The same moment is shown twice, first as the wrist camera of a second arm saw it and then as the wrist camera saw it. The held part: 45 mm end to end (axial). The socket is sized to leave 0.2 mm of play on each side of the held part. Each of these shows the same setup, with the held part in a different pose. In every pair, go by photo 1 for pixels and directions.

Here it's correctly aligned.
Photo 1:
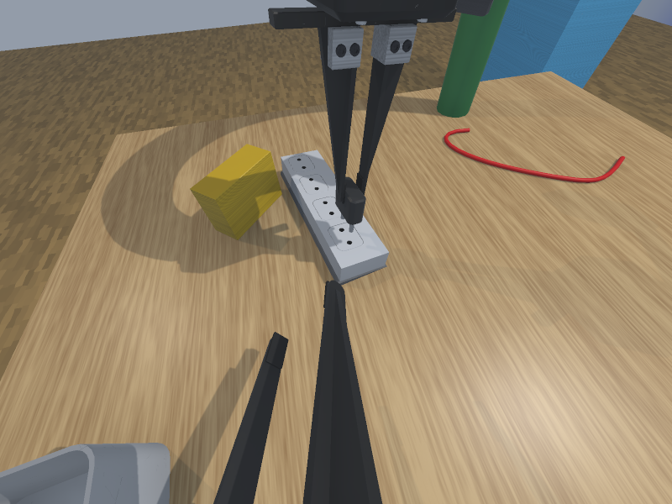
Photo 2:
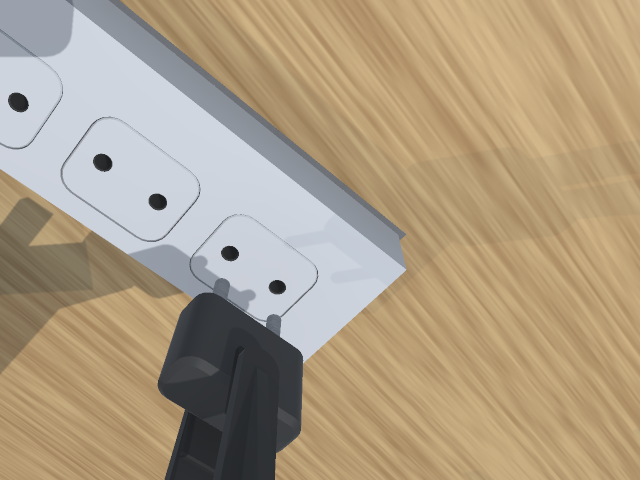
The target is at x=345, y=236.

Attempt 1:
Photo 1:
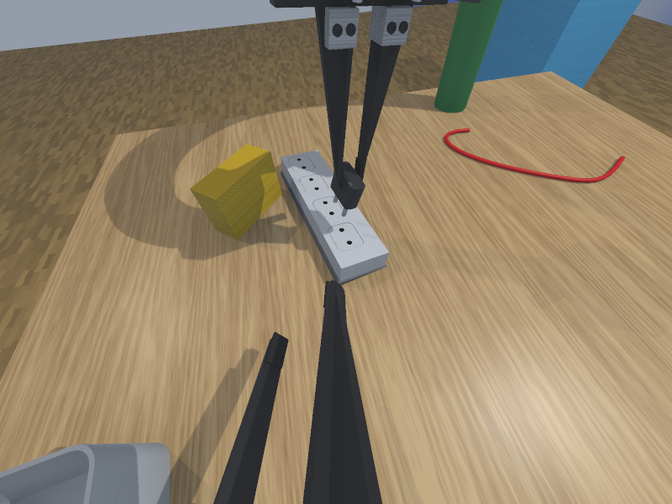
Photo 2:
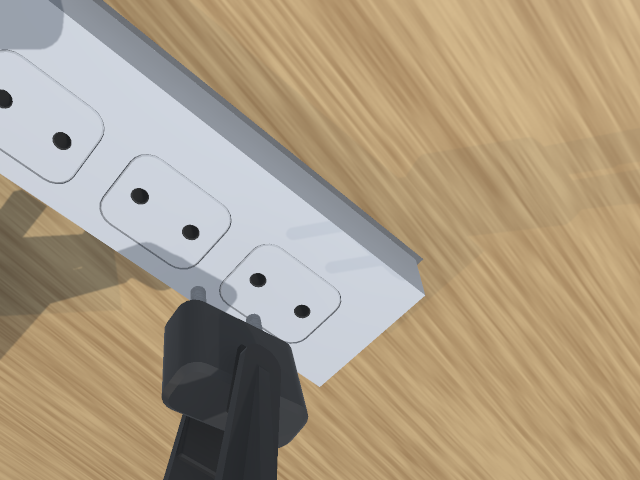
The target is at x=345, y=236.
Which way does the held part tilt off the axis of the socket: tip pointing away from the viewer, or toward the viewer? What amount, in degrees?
3 deg away
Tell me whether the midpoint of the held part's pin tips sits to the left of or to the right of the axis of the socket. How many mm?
9.3 mm left
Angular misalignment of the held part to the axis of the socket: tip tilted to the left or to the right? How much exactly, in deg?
11 deg left
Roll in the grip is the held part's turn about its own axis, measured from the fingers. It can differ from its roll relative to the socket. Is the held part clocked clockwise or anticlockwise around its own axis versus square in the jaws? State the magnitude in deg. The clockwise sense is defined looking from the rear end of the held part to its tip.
3 deg anticlockwise
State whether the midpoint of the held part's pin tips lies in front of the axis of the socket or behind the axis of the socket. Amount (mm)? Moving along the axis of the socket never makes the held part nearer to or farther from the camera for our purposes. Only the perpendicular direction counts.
16.2 mm behind
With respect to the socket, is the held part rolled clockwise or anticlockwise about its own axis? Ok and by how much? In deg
4 deg anticlockwise
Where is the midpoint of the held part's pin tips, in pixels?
x=339, y=208
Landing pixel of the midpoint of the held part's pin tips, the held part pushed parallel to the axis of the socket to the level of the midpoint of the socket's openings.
x=337, y=224

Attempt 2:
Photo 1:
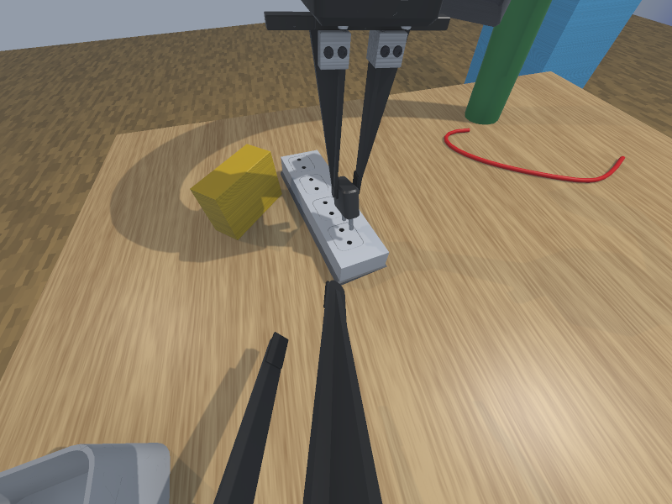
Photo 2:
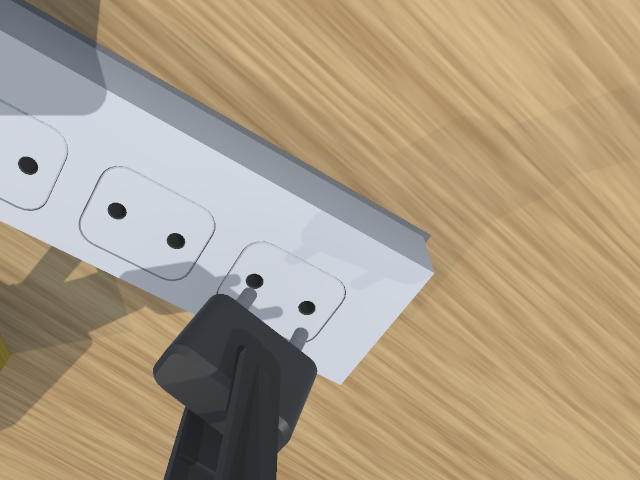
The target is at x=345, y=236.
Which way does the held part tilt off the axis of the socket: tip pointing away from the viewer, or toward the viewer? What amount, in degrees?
12 deg toward
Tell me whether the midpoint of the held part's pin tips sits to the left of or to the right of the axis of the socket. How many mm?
0.9 mm right
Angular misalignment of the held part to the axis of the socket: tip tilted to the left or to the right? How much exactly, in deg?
9 deg right
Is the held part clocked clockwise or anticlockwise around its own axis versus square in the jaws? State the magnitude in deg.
5 deg anticlockwise
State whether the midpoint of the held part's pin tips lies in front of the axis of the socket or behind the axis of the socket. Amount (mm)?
2.9 mm behind
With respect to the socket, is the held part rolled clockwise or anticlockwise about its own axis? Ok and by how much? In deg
3 deg clockwise
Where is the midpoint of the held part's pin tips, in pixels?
x=347, y=224
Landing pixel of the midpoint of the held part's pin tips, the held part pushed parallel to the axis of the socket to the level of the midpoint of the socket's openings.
x=346, y=234

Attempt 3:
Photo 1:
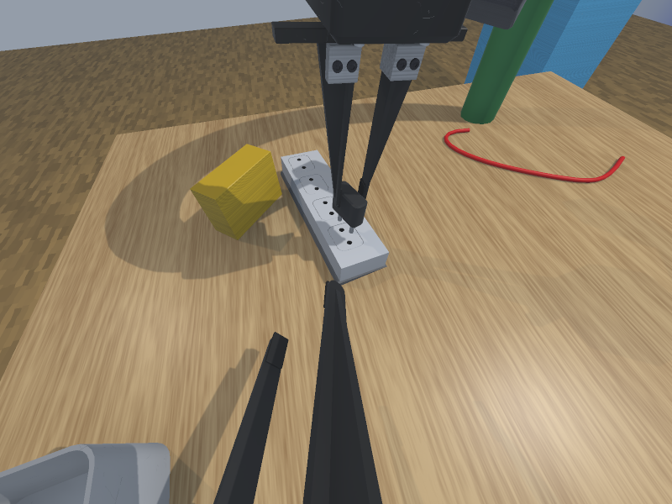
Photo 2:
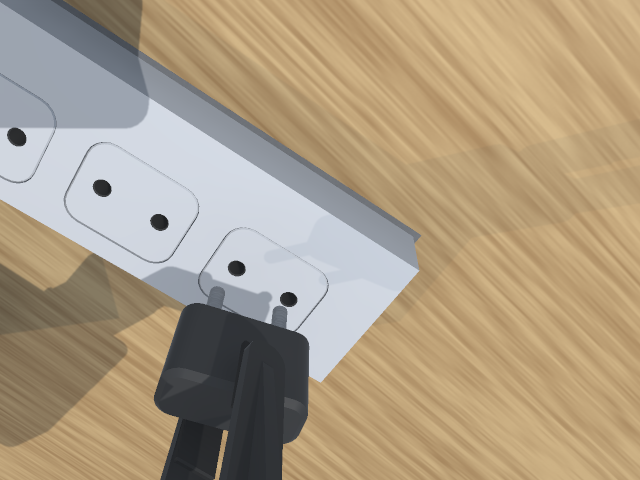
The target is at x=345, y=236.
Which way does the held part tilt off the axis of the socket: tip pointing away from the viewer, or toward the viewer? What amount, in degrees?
3 deg away
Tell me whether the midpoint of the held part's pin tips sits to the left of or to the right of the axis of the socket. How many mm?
1.4 mm left
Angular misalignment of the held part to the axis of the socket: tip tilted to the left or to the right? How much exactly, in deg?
2 deg left
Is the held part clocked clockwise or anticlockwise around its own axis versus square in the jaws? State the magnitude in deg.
20 deg anticlockwise
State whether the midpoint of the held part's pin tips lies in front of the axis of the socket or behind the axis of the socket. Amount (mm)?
2.4 mm behind
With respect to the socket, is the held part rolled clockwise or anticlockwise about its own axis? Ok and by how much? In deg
13 deg anticlockwise
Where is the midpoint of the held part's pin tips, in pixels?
x=345, y=226
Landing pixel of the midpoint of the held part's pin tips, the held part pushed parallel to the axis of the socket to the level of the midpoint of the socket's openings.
x=344, y=234

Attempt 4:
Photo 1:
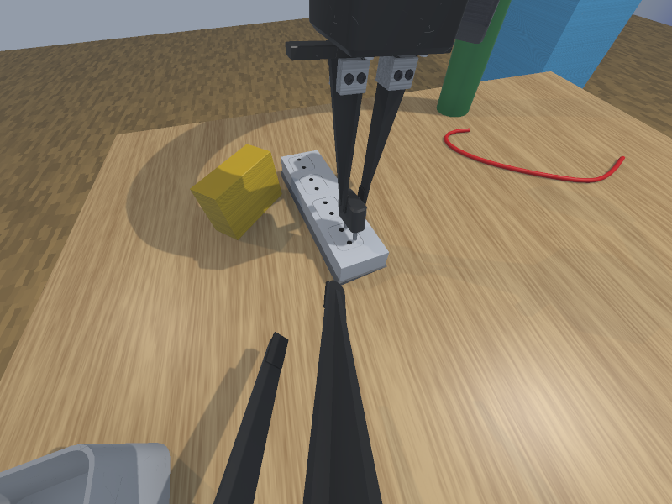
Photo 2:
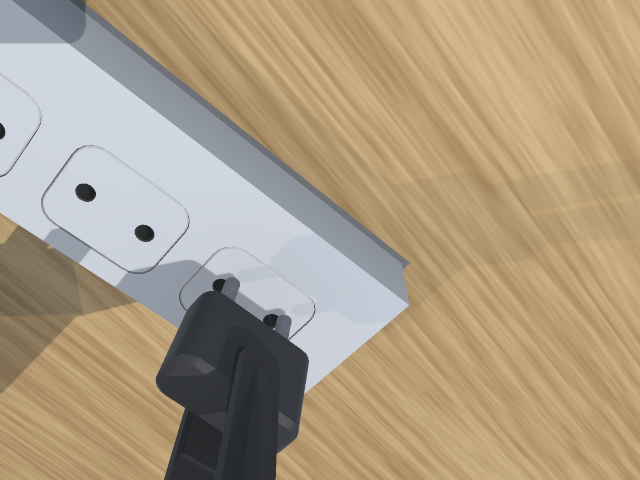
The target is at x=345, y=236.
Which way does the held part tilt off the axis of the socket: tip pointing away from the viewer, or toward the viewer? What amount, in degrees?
2 deg toward
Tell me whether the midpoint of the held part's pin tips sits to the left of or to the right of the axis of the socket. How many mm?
4.8 mm right
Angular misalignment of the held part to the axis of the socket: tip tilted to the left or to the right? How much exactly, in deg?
3 deg right
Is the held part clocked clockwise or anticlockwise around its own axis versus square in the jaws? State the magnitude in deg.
1 deg anticlockwise
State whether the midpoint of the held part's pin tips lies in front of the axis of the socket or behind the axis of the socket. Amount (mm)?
1.9 mm behind
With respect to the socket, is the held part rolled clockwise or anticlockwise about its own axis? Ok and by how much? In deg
1 deg anticlockwise
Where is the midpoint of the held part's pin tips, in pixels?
x=350, y=233
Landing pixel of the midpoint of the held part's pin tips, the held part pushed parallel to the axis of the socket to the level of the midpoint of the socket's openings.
x=350, y=235

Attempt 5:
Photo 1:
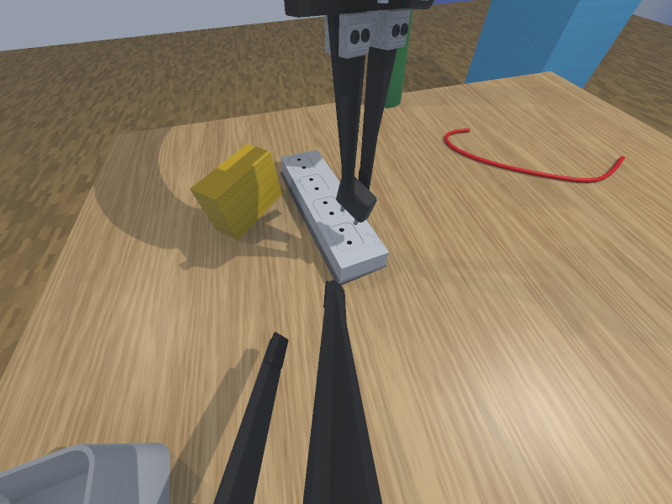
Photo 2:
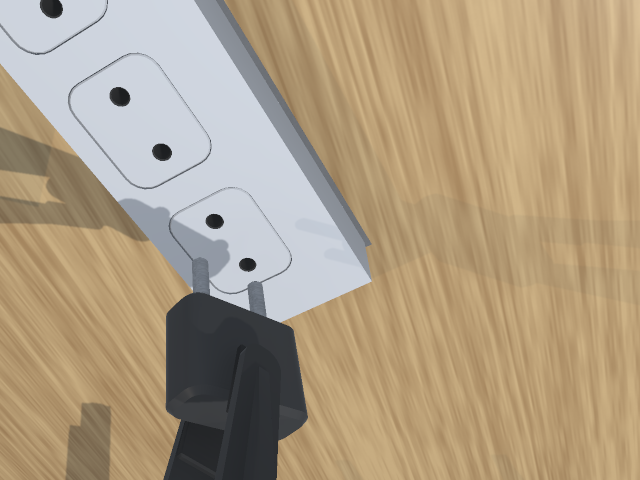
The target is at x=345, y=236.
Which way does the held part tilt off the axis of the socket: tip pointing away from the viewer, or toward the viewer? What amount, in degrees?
14 deg away
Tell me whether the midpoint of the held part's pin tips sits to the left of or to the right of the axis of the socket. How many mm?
1.0 mm right
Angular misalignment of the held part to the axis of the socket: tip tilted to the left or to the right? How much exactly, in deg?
7 deg left
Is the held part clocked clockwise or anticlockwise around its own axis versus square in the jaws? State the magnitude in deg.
1 deg anticlockwise
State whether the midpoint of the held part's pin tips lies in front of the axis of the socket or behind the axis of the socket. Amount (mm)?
5.2 mm behind
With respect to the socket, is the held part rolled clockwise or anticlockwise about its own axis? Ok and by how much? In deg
20 deg anticlockwise
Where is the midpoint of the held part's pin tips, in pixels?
x=348, y=216
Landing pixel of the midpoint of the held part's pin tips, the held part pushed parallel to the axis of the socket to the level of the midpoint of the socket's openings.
x=346, y=232
